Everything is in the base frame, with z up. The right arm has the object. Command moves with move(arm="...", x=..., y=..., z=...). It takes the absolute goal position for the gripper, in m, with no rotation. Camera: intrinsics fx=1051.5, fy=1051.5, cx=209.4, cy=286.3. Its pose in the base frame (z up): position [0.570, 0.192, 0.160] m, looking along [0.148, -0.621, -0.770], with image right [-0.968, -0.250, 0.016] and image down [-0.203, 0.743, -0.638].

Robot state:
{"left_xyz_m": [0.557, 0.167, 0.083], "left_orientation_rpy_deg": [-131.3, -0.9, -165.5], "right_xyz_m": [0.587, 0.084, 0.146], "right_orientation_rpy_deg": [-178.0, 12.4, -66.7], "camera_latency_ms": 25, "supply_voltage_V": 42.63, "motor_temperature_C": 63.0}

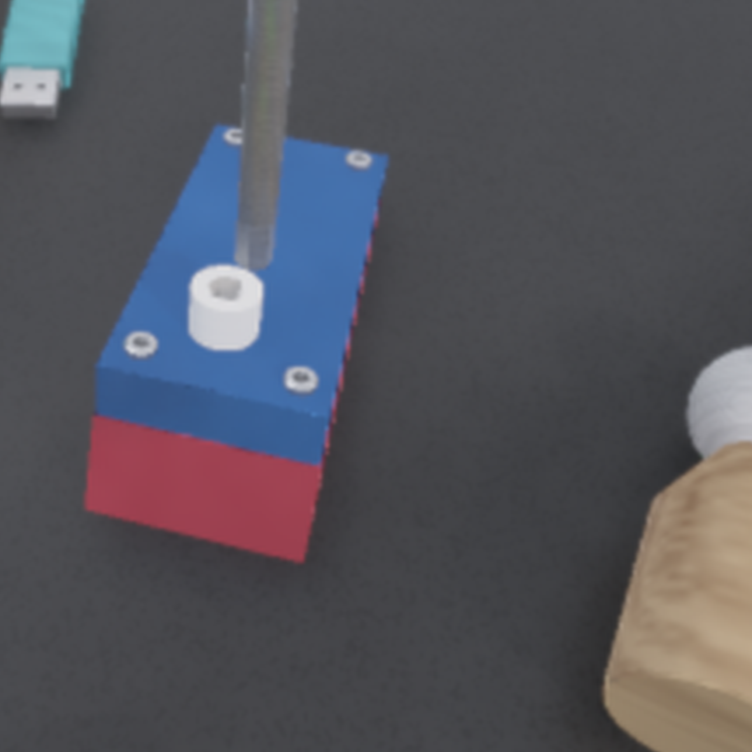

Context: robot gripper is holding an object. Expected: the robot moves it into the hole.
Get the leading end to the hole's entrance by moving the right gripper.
move(arm="right", x=0.591, y=0.085, z=0.140)
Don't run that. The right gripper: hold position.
move(arm="right", x=0.587, y=0.084, z=0.146)
